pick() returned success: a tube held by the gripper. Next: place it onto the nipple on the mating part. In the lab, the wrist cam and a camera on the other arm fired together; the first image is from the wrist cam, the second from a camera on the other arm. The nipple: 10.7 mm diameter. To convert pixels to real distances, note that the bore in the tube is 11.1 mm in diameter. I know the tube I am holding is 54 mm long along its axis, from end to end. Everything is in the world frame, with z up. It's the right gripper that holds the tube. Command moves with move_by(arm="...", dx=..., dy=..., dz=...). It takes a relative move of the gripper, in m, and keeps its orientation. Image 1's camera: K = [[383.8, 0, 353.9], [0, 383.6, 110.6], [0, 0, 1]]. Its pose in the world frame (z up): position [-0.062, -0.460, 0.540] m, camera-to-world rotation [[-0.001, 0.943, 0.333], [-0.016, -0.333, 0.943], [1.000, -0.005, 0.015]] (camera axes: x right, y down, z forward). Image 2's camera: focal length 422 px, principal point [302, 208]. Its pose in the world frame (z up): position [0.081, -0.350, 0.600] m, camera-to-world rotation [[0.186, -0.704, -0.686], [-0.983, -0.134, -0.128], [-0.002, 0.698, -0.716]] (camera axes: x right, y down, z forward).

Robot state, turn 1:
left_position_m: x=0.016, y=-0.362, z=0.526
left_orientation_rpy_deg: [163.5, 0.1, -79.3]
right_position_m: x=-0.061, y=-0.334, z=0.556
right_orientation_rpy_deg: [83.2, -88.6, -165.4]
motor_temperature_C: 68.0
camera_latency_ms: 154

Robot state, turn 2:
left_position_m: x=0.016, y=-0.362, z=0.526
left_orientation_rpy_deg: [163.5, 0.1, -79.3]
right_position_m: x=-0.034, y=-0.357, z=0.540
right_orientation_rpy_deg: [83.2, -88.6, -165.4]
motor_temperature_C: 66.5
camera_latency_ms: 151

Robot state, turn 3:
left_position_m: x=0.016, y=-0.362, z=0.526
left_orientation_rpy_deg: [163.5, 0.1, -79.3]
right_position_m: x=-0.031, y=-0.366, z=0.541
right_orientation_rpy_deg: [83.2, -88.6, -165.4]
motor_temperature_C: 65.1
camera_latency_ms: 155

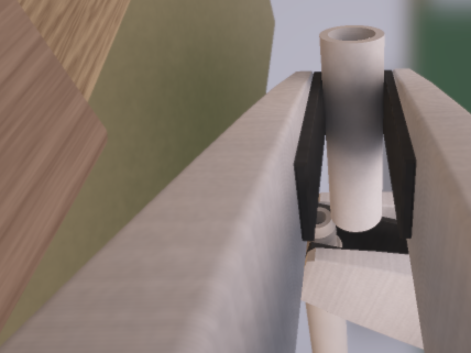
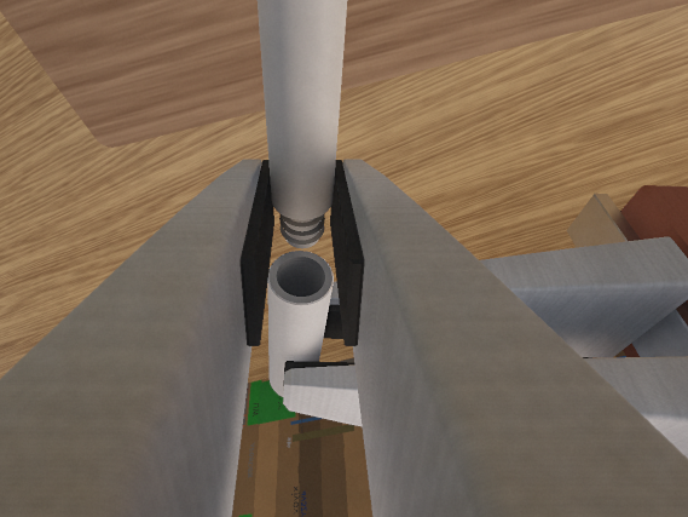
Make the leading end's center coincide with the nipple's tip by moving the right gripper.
move_by(arm="right", dx=0.001, dy=0.000, dz=-0.011)
